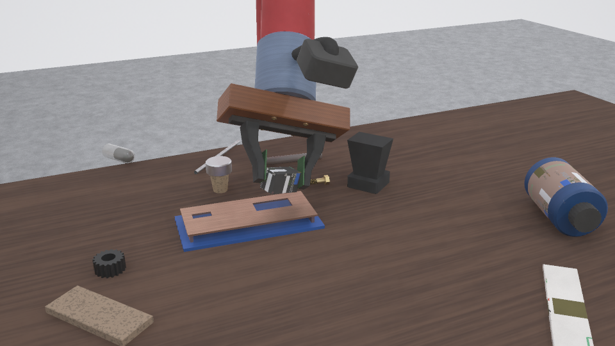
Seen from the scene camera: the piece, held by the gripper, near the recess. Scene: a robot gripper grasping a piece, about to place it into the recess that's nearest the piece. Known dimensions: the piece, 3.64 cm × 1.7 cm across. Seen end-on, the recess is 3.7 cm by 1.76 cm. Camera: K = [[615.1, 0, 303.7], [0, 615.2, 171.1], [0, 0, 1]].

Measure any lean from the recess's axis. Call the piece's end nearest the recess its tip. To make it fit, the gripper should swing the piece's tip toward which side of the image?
Right
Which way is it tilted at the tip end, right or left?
left
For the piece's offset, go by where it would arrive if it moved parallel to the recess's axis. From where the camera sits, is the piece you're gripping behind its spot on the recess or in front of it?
Behind
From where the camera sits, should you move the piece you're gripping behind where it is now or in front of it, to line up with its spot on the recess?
In front
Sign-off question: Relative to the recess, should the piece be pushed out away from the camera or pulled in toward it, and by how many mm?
In toward the camera, 3.7 mm
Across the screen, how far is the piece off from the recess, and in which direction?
6.4 mm to the right
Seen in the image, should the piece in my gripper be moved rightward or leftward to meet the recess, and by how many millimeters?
Leftward, 6.4 mm
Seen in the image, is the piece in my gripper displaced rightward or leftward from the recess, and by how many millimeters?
Rightward, 6.4 mm
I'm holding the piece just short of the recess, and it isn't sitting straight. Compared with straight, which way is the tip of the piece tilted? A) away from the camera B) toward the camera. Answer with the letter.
B
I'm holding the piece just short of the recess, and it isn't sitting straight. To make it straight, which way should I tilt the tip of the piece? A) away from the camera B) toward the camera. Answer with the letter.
A
